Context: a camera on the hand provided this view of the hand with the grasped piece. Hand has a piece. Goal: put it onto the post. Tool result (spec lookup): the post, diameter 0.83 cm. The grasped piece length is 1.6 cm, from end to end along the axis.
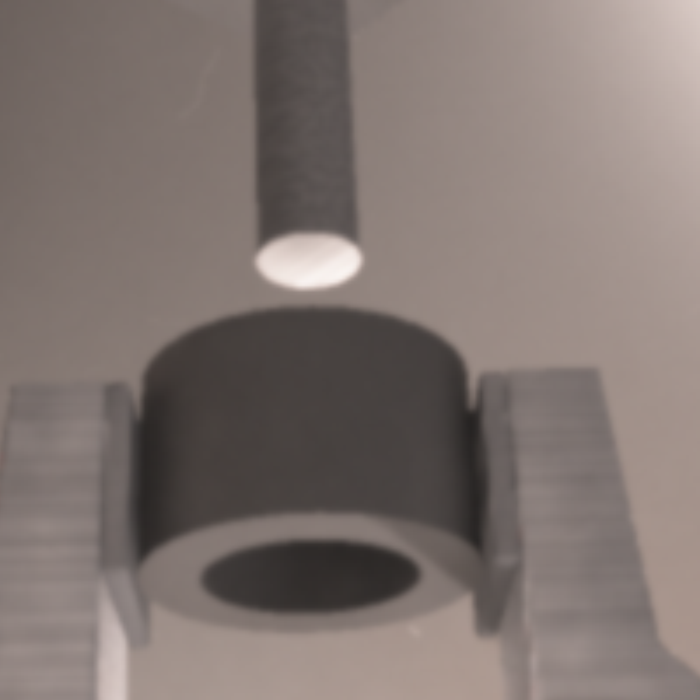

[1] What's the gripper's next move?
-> It's lined up and straight, so push it straight on.
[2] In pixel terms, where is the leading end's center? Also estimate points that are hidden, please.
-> (304, 383)
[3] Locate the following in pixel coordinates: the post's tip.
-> (308, 261)
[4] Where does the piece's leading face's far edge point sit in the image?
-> (307, 449)
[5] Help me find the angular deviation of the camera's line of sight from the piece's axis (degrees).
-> 63.5°
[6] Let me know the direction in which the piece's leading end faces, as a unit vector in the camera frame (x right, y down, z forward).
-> [-0.02, -0.89, 0.46]
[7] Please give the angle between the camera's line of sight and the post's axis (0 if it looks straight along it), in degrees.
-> 59.2°
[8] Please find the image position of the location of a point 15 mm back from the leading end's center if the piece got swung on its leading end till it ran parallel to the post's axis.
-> (310, 562)
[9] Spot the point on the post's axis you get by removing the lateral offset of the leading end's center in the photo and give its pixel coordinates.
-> (312, 368)
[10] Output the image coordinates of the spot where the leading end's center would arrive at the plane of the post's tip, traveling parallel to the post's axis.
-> (301, 276)
